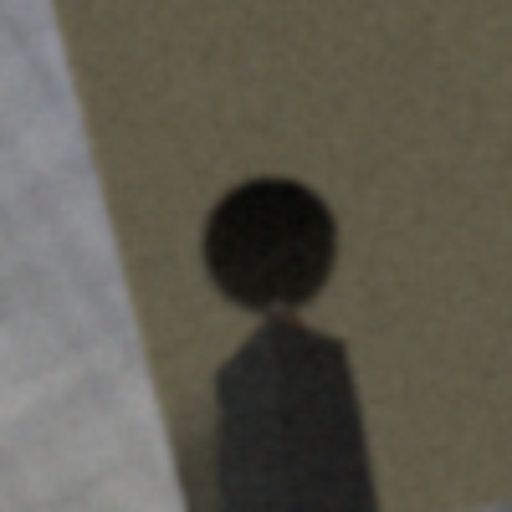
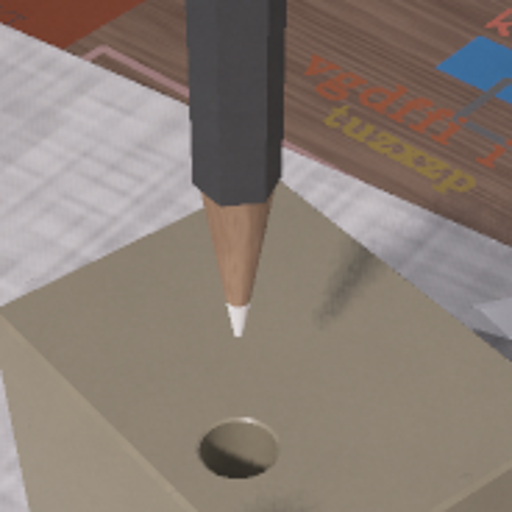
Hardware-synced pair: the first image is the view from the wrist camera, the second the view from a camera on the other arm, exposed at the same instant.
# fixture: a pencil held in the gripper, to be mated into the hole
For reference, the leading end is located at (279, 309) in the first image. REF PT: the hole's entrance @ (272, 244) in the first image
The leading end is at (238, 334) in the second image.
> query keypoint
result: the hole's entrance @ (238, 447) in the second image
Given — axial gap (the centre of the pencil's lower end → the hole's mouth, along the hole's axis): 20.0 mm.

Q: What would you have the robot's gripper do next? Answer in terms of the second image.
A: It's lined up and straight, so push it straight in.
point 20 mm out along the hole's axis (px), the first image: (278, 307)
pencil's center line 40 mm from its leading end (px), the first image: (297, 473)
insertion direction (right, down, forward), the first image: [0.00, -0.39, 0.92]
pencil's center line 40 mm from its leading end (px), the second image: (236, 22)
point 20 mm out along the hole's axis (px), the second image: (237, 333)
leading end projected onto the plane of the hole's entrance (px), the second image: (239, 448)
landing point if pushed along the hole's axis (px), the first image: (273, 247)
